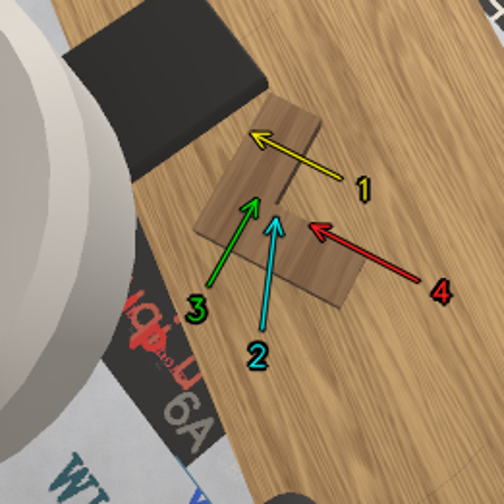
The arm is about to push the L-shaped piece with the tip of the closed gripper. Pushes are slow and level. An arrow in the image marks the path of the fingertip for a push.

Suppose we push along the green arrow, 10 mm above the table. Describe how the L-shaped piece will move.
It slides, and turns clockwise by about 30° (seen from above).
